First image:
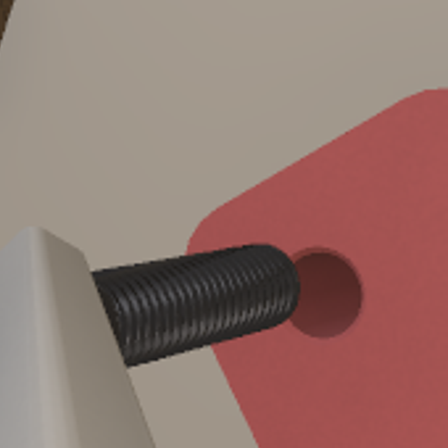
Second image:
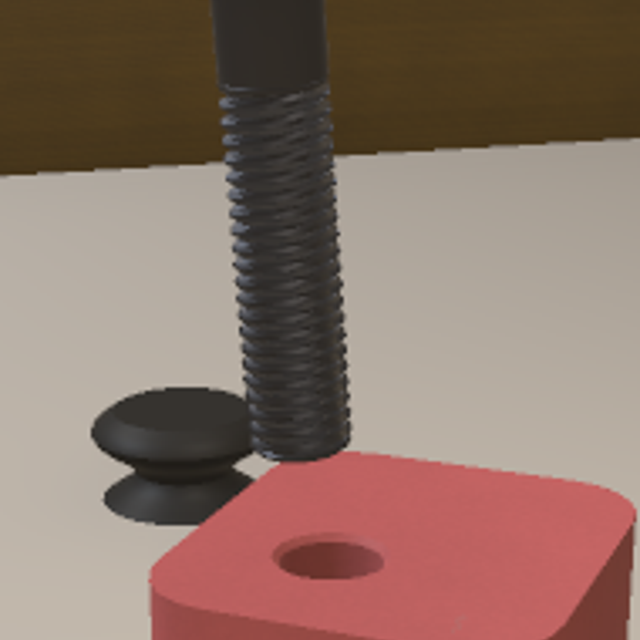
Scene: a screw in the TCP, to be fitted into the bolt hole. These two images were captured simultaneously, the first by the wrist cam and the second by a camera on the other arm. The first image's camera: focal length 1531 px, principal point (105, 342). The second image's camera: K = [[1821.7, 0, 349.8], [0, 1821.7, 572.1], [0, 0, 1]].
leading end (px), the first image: (263, 285)
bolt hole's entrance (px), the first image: (318, 296)
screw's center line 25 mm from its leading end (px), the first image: (136, 314)
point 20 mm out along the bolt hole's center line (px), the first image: (245, 314)
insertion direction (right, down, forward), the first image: [0.51, -0.12, 0.85]
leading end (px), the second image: (301, 442)
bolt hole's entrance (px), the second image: (331, 555)
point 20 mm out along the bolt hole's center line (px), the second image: (330, 358)
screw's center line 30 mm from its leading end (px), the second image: (277, 129)
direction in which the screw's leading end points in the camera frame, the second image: [0.06, 0.88, 0.48]
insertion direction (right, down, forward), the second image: [0.00, 0.91, 0.40]
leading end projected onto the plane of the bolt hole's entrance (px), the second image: (302, 553)
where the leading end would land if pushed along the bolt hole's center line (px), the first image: (304, 276)
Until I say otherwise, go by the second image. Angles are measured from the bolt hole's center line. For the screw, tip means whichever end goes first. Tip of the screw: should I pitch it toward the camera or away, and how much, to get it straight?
Toward, 4.6°
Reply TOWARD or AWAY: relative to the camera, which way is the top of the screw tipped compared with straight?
TOWARD
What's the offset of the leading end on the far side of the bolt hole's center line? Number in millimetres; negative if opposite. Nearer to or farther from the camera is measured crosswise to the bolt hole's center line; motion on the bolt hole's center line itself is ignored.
0.6
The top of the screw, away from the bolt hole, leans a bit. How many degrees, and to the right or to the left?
3.3° to the left
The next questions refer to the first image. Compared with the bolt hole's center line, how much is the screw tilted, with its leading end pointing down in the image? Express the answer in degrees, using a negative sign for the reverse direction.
-0.1
